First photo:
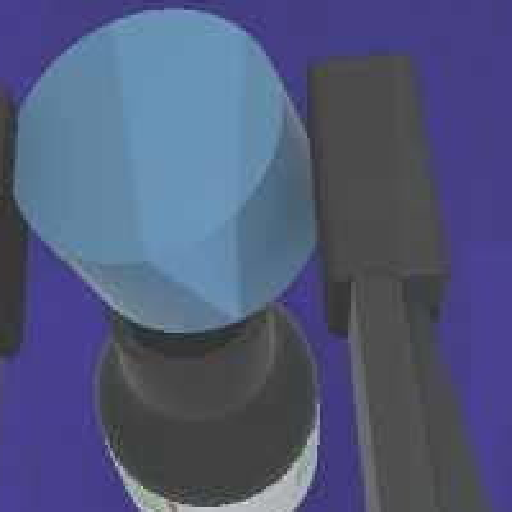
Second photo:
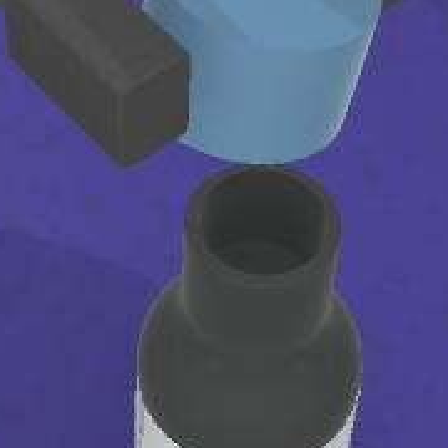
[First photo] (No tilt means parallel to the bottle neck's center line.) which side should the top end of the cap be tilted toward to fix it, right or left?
right

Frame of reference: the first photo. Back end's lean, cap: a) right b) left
b

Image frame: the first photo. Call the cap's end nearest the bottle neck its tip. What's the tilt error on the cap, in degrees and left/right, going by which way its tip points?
14° right

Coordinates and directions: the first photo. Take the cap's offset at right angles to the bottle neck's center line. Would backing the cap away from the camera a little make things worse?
No

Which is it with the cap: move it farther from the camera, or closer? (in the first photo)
Move it farther from the camera, 3.7 mm.

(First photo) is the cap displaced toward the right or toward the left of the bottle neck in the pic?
toward the right

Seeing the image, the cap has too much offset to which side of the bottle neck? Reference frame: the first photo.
The right
